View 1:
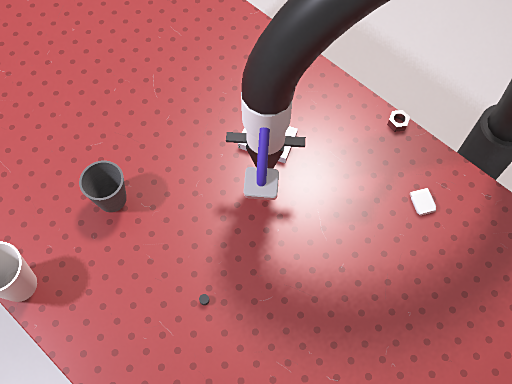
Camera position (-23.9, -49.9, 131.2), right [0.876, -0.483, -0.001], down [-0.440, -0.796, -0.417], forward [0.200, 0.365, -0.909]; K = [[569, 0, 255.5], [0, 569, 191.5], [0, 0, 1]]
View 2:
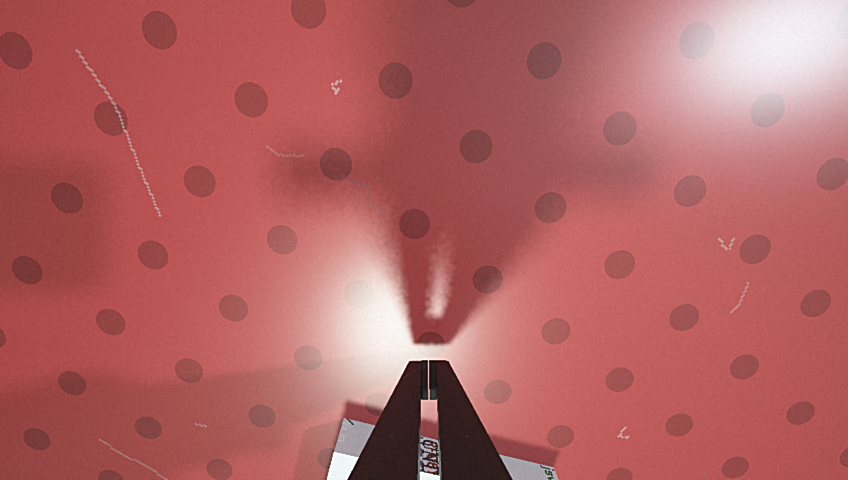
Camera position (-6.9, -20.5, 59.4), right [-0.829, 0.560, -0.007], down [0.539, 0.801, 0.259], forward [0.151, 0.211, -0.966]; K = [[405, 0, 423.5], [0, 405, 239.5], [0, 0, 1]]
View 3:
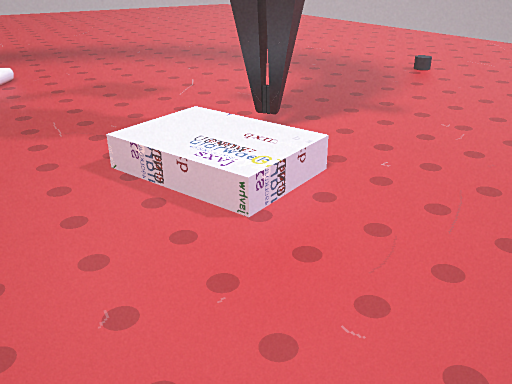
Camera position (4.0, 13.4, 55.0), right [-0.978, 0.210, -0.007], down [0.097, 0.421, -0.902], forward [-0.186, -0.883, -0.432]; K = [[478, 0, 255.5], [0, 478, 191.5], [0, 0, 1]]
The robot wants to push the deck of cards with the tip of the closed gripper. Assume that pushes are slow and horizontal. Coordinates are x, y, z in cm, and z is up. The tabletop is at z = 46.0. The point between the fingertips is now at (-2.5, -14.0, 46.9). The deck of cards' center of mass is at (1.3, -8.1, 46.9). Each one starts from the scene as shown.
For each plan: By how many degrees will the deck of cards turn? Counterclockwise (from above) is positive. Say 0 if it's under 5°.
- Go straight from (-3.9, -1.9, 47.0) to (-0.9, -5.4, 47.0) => 0
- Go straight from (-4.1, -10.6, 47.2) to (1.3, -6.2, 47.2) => -30
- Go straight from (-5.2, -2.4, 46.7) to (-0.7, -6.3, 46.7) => 0
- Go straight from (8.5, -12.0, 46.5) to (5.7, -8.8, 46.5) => 11
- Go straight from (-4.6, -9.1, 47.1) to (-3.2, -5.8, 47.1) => -16
